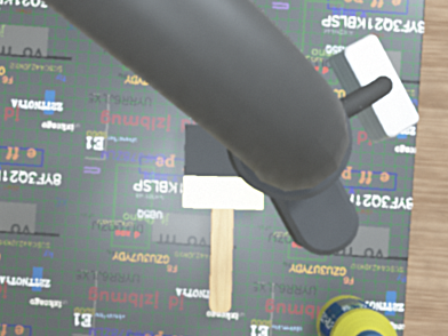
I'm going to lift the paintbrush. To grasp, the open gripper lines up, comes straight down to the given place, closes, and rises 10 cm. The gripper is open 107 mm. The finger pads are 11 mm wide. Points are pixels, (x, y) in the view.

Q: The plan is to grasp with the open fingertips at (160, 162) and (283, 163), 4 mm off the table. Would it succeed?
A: Yes
